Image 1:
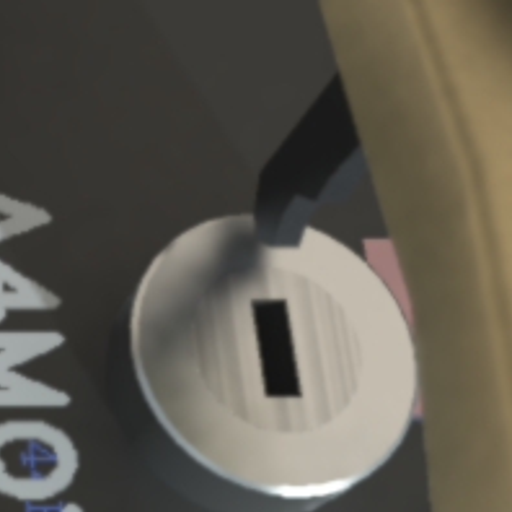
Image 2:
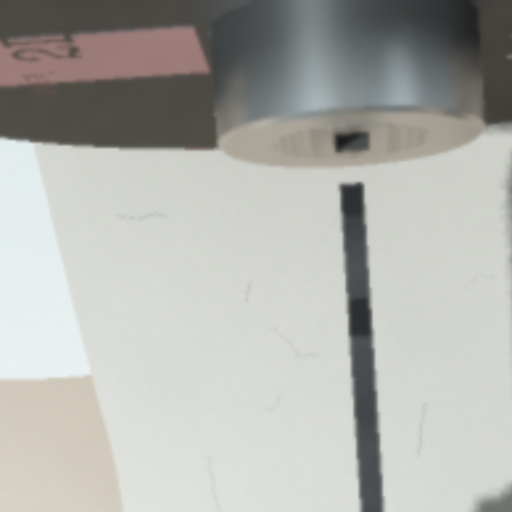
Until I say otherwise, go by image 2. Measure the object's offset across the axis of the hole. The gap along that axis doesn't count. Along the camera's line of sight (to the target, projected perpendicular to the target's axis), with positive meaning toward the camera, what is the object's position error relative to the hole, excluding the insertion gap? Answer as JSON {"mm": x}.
{"mm": -8.9}
